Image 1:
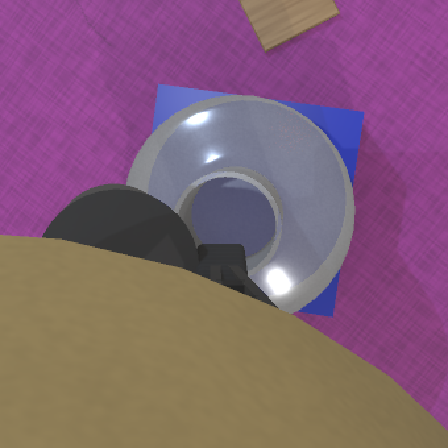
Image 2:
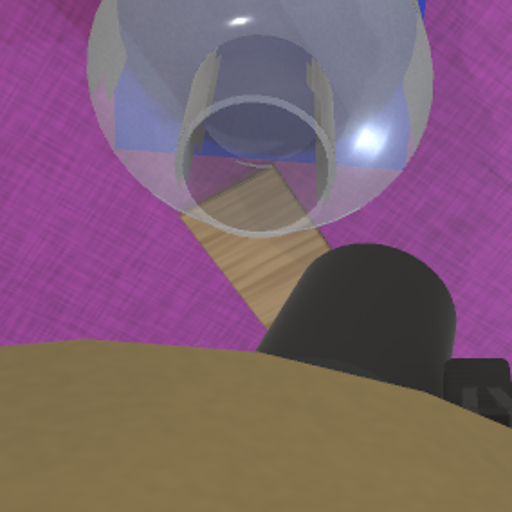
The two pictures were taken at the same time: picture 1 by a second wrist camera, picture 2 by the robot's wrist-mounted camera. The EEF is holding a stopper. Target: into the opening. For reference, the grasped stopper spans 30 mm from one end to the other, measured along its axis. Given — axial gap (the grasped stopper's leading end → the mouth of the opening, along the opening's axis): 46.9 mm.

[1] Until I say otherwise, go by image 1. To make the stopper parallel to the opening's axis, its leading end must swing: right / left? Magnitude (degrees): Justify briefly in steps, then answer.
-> Leading end at [113, 243]
10 mm back along its center line: [114, 251]
If it were straight, that would be at [101, 250]
The difference has a component of 12.7 px right
At about 5.01 px/mm, that's 12.7 / 5.01 = 2.5 mm
Its back end leans asin(2.5 / 10) = 14° that way, so its leading end points left
So: 14 degrees right
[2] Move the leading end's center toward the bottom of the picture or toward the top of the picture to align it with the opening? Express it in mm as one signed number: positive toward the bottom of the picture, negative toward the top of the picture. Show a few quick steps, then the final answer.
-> Leading end at [113, 243], opening at [226, 226]
Gap along the axis ≈ 46.9 mm
Pushed straight in, it lands at [154, 218]
Its miss has a component of 7.4 px toward the top of the picture
Scale that way ≈ 3.72 px/mm
Offset = 7.4 / 3.72 = 2.0 mm
So: 2.0
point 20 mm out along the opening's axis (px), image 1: [218, 236]
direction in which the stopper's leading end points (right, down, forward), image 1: [-0.14, -0.07, 0.99]
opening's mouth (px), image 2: [256, 169]
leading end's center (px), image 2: [375, 315]
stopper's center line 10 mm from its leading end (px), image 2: [360, 353]
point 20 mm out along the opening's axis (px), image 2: [251, 222]
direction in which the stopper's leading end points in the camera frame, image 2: [0.14, -0.51, 0.85]
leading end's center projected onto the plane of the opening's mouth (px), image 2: [362, 173]
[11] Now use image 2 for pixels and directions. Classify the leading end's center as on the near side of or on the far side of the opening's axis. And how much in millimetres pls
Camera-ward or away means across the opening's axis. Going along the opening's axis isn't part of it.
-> 0.5 mm to the far side
